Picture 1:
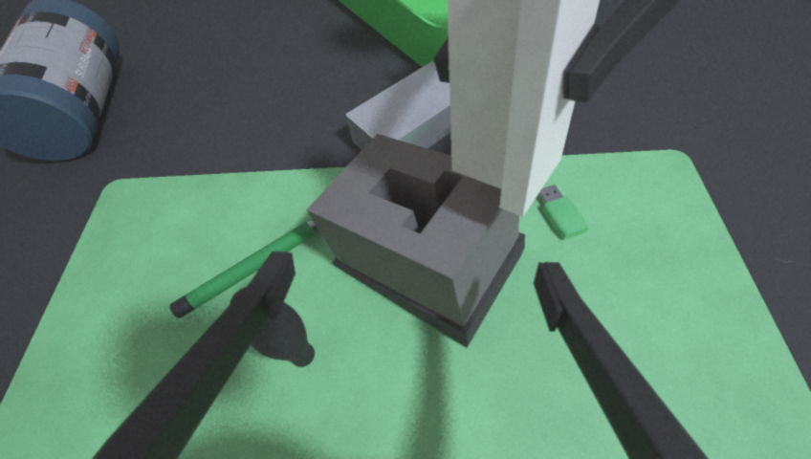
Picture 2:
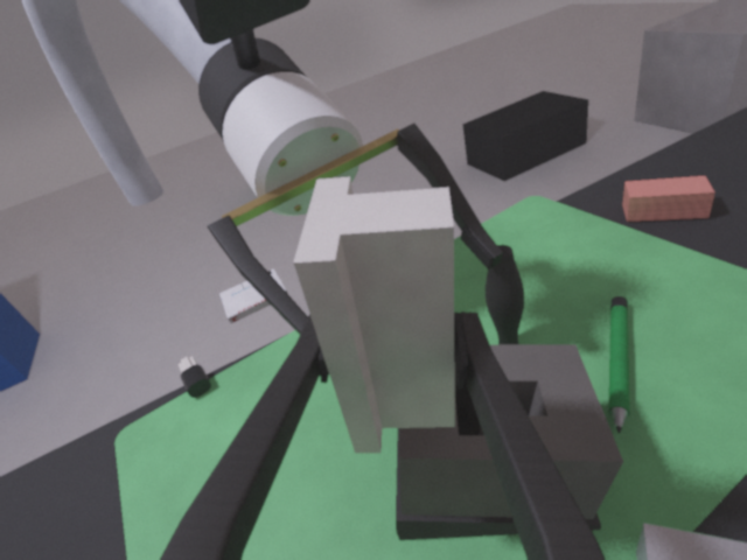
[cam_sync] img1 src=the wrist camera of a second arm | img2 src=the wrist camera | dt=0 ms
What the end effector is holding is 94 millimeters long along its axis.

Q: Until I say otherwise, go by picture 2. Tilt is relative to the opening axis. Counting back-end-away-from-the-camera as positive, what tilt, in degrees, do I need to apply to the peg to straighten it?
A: 5 degrees

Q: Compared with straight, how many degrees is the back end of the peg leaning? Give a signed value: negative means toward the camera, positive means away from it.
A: -5°

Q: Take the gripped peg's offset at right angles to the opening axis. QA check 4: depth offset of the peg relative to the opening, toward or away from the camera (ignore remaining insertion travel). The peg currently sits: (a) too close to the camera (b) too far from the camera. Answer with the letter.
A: a

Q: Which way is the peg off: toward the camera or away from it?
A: Toward the camera, 22.3 mm.

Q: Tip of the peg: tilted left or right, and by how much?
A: Right by 3°

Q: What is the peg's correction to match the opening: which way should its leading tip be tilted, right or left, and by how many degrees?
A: Left, 3 degrees

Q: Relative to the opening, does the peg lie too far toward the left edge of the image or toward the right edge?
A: It lies too far toward the left edge.
